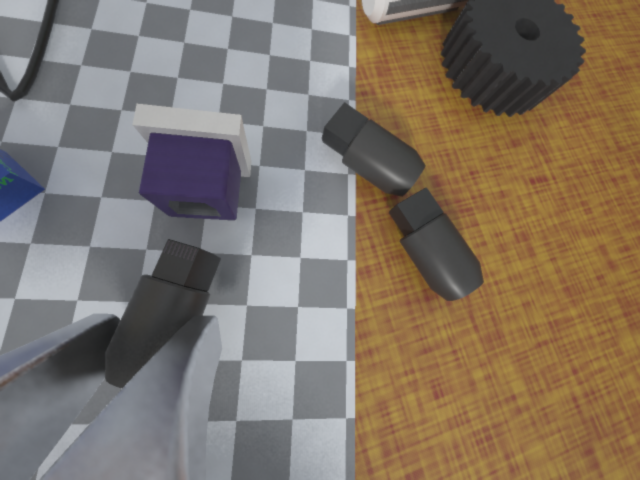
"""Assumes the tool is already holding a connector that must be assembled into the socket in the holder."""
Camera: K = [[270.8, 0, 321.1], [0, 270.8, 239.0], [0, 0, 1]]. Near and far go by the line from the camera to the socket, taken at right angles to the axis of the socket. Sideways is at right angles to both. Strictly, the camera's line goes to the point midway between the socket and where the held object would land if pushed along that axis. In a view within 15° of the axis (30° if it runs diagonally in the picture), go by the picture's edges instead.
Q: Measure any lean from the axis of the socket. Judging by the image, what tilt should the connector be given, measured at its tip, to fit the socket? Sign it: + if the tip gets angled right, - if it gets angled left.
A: -14°
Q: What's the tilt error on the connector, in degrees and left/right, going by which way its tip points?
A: 14° right
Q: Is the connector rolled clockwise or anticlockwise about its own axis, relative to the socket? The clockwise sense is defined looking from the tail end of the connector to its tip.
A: anticlockwise
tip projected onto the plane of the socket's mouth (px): [198, 209]
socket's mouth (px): [193, 208]
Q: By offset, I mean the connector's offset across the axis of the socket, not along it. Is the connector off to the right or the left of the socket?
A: It's off to the right.
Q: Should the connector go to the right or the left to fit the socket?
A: It should go to the left.
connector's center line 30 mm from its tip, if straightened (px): [179, 355]
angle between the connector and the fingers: 55°
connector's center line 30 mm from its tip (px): [149, 351]
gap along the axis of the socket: 12.2 mm
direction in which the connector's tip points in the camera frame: [0.28, -0.93, 0.25]
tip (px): [193, 248]
